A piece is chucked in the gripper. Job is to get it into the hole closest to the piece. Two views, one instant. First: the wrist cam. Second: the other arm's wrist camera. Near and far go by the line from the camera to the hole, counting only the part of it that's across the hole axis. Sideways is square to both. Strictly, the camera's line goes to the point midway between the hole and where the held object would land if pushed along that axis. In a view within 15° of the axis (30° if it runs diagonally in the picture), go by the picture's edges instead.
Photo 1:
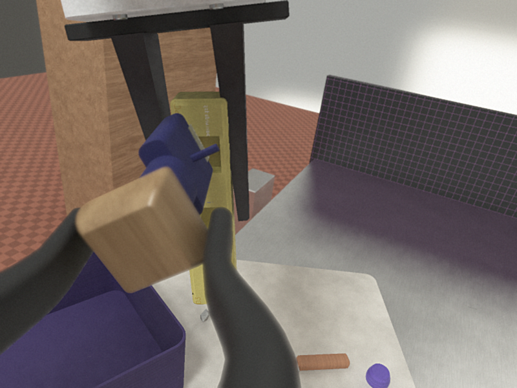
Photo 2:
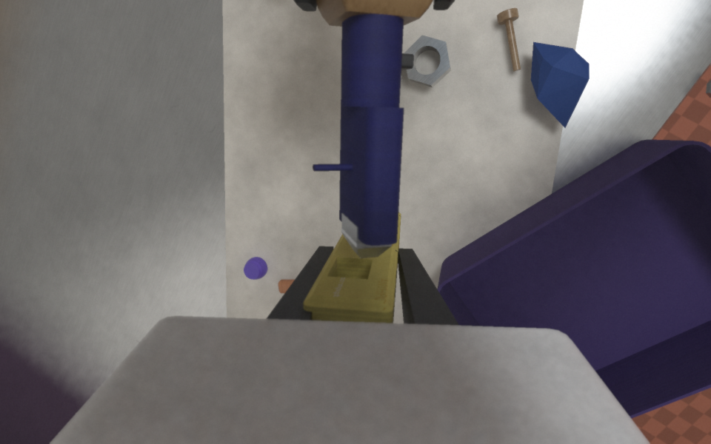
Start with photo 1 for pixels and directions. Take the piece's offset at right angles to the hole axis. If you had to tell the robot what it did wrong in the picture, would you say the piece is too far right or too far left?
I'd say it's too far left.
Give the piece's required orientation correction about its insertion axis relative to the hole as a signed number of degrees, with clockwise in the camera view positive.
24.3°
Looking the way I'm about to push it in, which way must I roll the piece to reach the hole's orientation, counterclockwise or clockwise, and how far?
Clockwise, 24.3°.
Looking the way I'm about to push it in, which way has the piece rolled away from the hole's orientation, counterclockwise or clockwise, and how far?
Counterclockwise, 24.3°.
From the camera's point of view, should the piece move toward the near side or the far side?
Toward the far side.
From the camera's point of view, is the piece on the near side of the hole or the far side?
The near side.
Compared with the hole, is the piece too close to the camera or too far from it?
Too close
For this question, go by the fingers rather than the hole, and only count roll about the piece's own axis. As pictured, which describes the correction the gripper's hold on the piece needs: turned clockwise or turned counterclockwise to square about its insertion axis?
It needs to be turned clockwise.
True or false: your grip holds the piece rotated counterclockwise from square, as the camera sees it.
True
